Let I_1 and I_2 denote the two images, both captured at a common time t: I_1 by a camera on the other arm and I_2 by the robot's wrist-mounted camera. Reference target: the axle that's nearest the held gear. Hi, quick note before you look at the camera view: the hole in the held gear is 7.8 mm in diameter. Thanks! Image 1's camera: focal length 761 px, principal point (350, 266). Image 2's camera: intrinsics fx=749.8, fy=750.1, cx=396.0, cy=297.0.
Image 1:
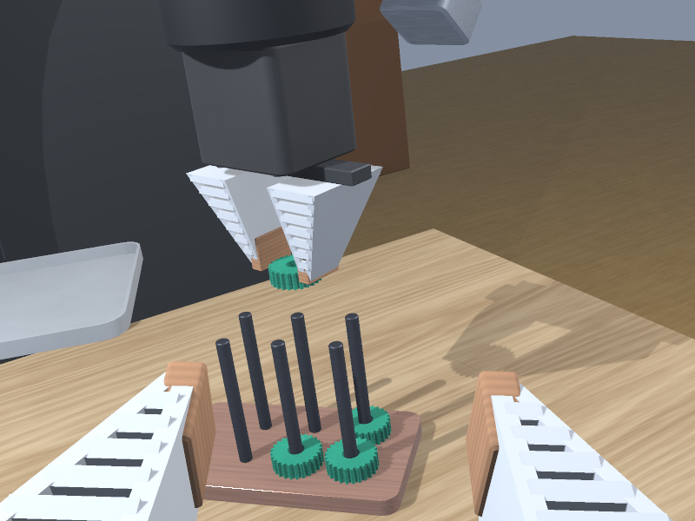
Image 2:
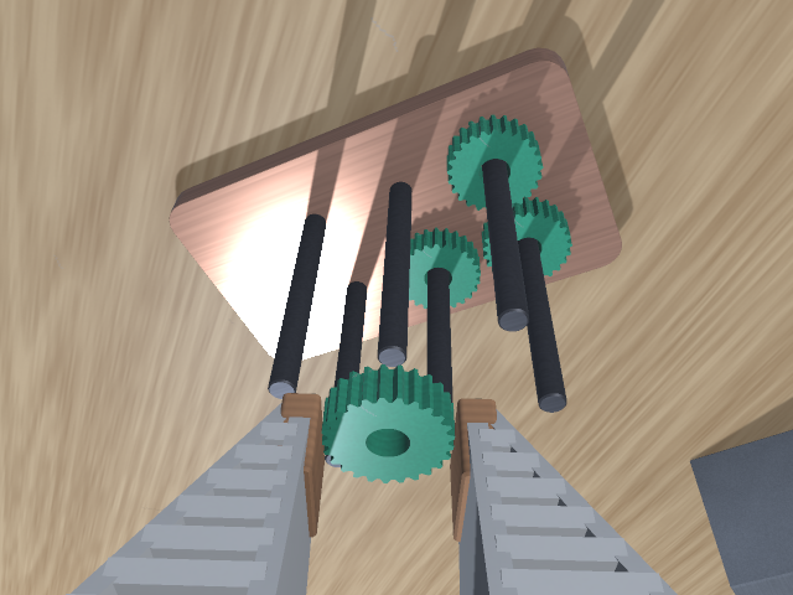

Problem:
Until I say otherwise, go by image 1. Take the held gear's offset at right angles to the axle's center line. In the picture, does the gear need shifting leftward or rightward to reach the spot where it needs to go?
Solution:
It needs shifting leftward.
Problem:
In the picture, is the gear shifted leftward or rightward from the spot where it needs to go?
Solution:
It's shifted rightward.
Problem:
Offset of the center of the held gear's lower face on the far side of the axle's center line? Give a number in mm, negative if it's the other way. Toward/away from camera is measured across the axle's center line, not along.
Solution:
2
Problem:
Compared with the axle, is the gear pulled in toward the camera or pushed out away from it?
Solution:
Pushed out
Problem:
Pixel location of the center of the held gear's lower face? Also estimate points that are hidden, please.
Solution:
(296, 279)
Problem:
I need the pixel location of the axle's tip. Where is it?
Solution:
(297, 314)
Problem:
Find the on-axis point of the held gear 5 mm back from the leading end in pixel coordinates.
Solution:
(295, 269)
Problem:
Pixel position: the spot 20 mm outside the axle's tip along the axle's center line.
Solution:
(290, 274)
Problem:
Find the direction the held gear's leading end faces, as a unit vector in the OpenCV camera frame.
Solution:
[0.10, 0.91, 0.39]
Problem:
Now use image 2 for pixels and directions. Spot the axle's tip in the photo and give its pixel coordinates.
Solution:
(392, 357)
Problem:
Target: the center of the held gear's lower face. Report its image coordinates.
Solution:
(389, 409)
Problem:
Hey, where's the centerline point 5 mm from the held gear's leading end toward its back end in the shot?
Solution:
(388, 431)
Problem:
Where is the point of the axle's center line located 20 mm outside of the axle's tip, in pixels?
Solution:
(387, 436)
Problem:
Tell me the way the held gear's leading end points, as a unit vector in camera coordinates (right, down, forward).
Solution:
[0.02, -0.65, 0.76]
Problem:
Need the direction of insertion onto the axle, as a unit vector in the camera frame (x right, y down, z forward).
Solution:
[0.03, -0.65, 0.76]
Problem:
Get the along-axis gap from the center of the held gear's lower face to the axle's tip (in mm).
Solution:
16 mm
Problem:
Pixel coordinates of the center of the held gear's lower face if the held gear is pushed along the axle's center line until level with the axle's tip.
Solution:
(392, 346)
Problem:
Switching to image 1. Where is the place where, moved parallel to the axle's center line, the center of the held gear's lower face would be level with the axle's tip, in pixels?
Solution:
(301, 312)
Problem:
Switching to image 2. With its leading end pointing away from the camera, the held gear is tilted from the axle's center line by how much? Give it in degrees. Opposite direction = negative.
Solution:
0
